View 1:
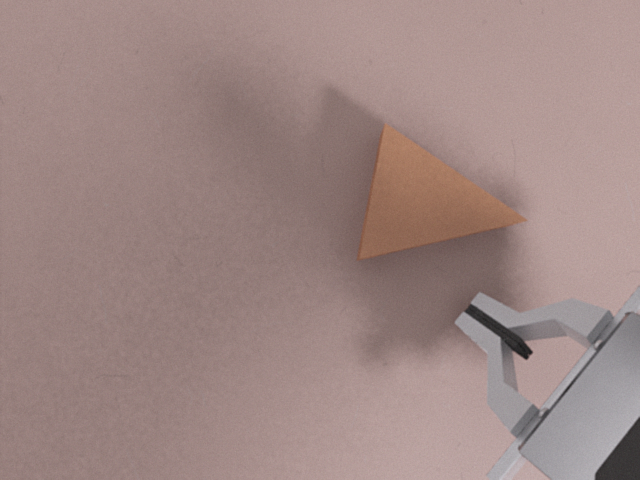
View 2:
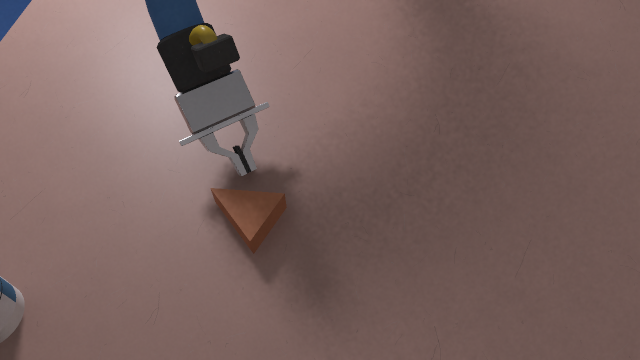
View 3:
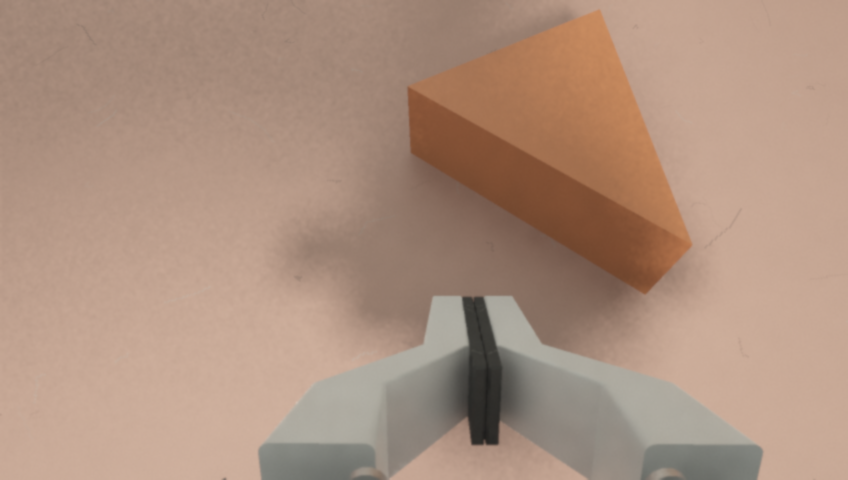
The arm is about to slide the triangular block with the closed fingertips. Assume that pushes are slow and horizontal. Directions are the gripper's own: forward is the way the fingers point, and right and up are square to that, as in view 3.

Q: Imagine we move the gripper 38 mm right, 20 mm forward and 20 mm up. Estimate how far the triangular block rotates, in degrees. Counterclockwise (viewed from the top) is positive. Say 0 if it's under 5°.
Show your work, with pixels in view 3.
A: The push goes from (471, 328) to (615, 222).
In view 3, it goes mostly right.
The center of mass is at (549, 137). Projected to the push's height, it's at (544, 151).
The push's line passes below the center of mass.
Pushing right, below the center of mass, turns it counterclockwise.
Answer: 25
